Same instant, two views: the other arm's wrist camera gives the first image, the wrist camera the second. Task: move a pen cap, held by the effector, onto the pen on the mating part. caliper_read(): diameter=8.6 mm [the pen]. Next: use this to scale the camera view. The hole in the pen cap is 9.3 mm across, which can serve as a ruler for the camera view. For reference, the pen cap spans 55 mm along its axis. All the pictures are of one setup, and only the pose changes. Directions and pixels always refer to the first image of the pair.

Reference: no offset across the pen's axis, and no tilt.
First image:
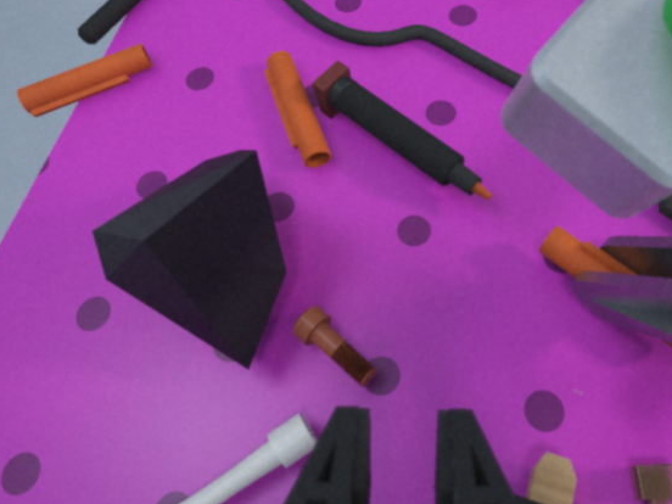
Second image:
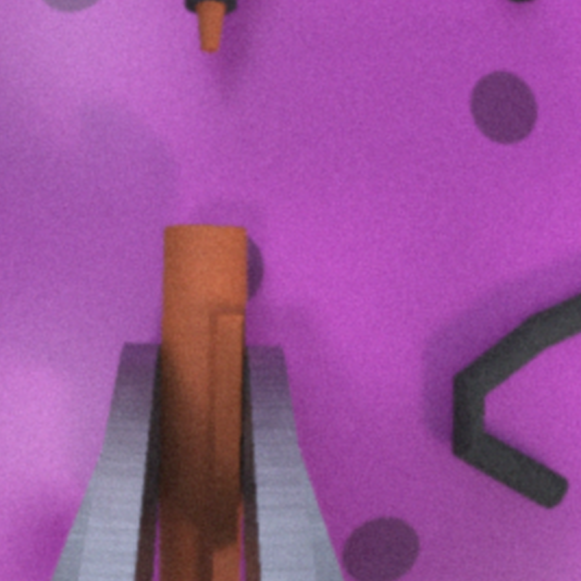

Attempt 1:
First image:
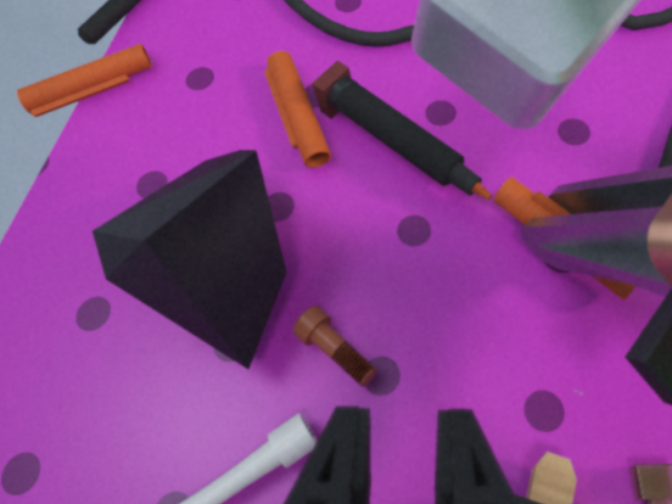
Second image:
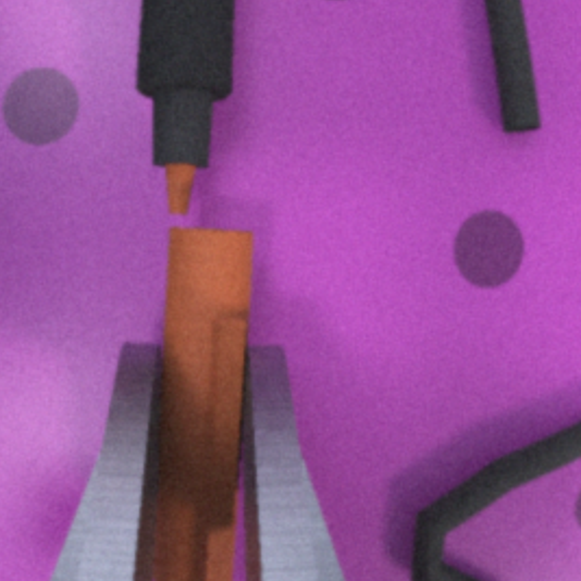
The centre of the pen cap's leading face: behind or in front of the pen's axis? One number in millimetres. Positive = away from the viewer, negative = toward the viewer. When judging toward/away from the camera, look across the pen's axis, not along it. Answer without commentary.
0
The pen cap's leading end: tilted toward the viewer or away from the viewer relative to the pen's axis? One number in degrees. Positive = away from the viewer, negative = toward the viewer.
-2
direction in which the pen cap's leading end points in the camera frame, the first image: [-0.74, -0.58, 0.34]
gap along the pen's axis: 2 mm

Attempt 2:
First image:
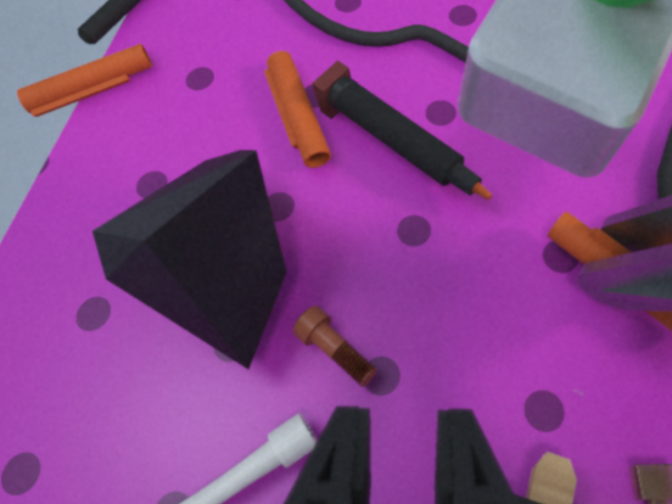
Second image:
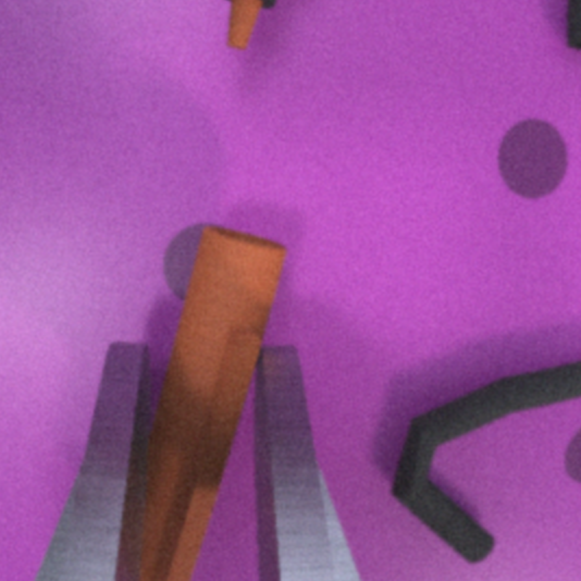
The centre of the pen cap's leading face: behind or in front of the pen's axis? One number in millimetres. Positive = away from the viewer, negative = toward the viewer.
3
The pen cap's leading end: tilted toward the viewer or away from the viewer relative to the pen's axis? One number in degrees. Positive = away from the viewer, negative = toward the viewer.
-1
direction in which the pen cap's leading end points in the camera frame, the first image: [-0.73, -0.58, 0.36]
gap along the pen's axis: 24 mm

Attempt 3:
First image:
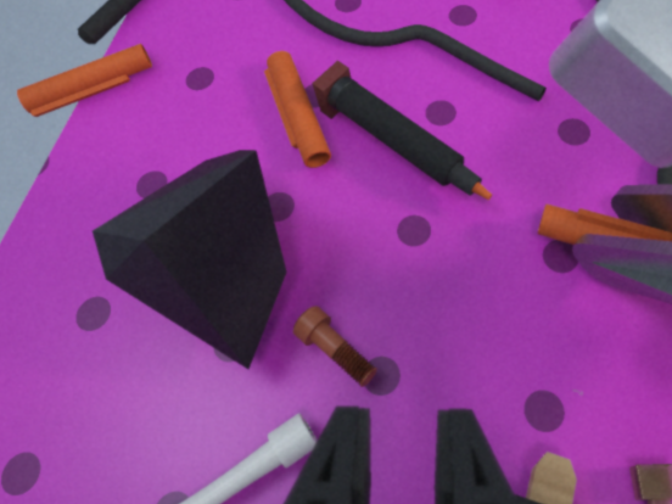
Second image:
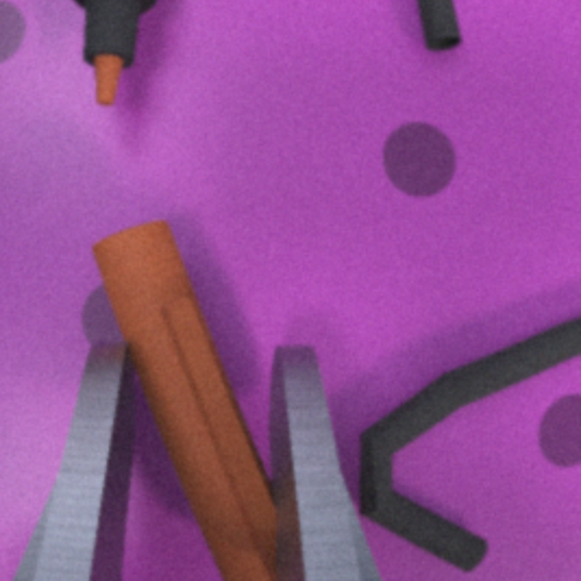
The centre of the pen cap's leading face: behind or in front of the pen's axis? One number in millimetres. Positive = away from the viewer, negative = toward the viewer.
2
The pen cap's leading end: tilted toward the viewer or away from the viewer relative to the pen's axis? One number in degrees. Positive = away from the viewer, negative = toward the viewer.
-10
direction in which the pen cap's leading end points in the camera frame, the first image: [-0.94, -0.26, 0.22]
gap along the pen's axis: 19 mm

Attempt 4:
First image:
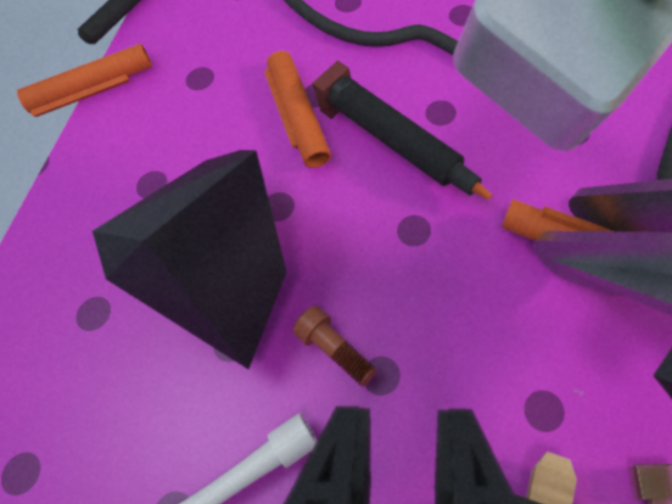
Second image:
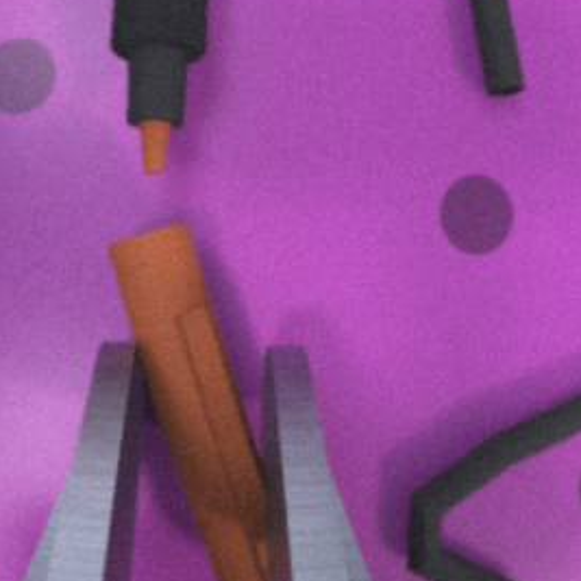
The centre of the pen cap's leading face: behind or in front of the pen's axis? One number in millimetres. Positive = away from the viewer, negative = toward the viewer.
1
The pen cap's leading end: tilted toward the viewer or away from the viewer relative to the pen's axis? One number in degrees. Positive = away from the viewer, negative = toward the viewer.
-10
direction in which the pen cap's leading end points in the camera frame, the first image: [-0.92, -0.34, 0.21]
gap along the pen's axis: 8 mm

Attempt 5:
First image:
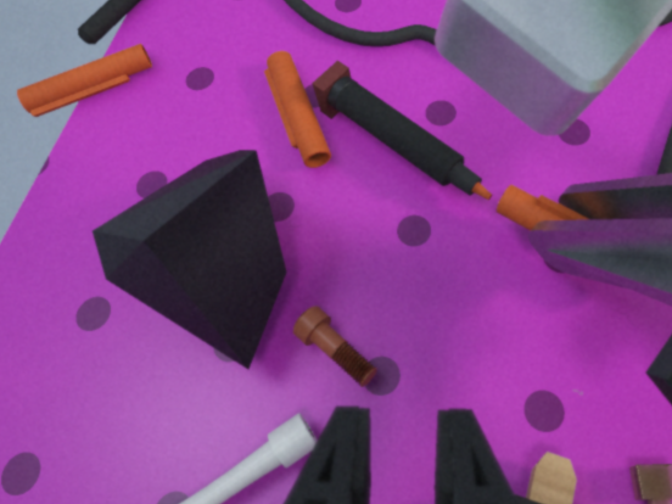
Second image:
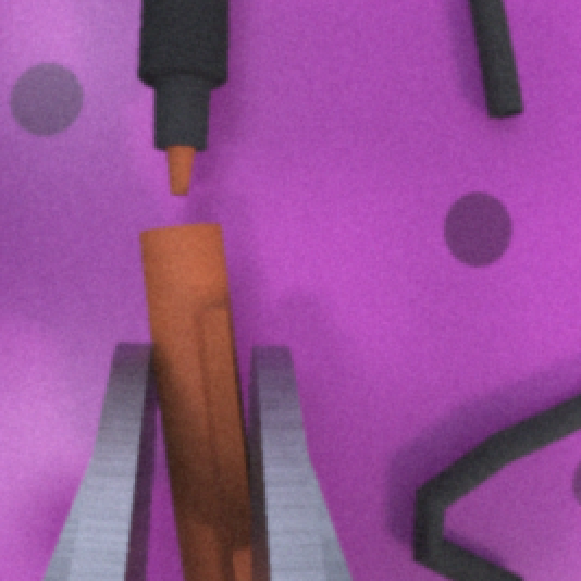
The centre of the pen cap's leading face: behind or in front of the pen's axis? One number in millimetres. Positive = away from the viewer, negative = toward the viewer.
-4
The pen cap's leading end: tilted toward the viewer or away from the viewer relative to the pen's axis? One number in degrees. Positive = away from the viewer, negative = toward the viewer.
-3
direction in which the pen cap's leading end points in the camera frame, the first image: [-0.83, -0.46, 0.32]
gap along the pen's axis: 5 mm
